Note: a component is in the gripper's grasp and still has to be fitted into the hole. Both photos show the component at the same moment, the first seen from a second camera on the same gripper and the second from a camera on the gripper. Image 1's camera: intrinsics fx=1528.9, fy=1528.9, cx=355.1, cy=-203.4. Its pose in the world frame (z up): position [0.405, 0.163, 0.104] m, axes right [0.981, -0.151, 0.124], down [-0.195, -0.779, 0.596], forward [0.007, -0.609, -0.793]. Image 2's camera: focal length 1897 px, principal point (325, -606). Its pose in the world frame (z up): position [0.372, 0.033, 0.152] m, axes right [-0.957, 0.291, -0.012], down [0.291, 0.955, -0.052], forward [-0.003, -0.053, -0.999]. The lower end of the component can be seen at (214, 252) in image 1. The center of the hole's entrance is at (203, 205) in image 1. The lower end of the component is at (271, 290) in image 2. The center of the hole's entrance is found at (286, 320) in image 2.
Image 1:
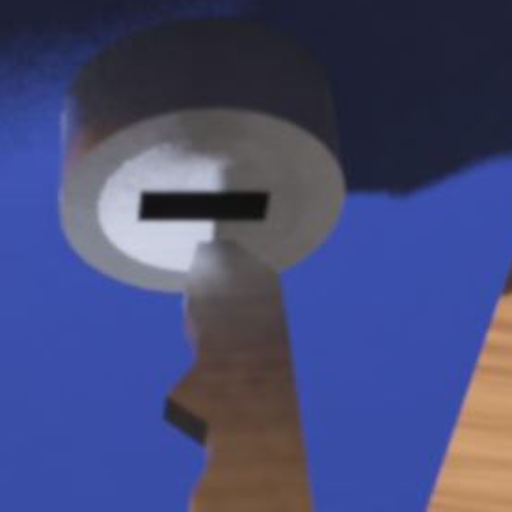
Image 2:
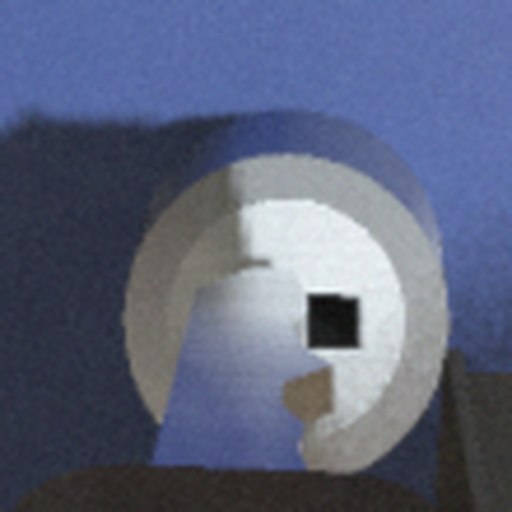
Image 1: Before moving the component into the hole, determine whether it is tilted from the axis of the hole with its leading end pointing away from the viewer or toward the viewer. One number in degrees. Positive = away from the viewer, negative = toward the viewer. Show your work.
Leading end at (214, 252)
10 mm back along its center line: (227, 382)
If it were straight, that would be at (222, 384)
The difference has a component of 1.3 px toward the viewer
At about 9.06 px/mm, that's 1.3 / 9.06 = 0.1 mm
Its tail end leans asin(0.1 / 10) = 1° that way, so its leading end points away from the viewer
Final answer: 1
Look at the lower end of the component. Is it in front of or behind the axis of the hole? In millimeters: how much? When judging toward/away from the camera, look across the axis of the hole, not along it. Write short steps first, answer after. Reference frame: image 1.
Image 1: leading end at (214, 252), hole at (203, 205)
Image 2: leading end at (271, 290), hole at (286, 320)
Let g be the gap along the axis, d the offset away from image 1's camera, and s the offset to the right in image 1
s ≈ 0.5 mm
In image 1 it looks 3.1 mm out along the axis: 0.78 g + 0.62 d = 3.1
In image 2 it looks -1.5 mm out along the axis: 0.39 g - 0.9 d + 0.18 s = -1.5
Solving: g = 1.9 mm, d = 2.6 mm
Final answer: Behind, 2.6 mm
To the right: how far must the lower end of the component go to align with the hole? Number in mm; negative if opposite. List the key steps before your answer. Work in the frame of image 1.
Leading end at (214, 252), hole at (203, 205)
Gap along the axis ≈ 2.0 mm
Pushed straight in, it lands at (212, 229)
Its miss has a component of 7.4 px to the right
Scale that way ≈ 14.63 px/mm
Offset = 7.4 / 14.63 = 0.5 mm
Final answer: -0.5
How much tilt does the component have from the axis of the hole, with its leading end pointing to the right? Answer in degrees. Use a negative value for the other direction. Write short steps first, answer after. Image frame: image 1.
Leading end at (214, 252)
10 mm back along its center line: (227, 382)
If it were straight, that would be at (222, 384)
The difference has a component of 5.4 px to the right
At about 15.95 px/mm, that's 5.4 / 15.95 = 0.3 mm
Its tail end leans asin(0.3 / 10) = 2° that way, so its leading end points to the left
Final answer: -2
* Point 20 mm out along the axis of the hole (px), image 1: (219, 485)
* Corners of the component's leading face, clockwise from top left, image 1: (198, 241), (234, 239), (230, 263), (194, 265)
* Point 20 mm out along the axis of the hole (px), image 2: (272, 497)
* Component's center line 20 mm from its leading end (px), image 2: (241, 472)
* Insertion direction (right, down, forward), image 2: [0.01, 0.05, 1.00]
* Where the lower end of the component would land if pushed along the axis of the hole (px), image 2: (272, 277)
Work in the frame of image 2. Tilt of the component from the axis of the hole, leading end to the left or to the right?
Right
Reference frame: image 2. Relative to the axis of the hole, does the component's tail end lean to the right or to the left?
Left
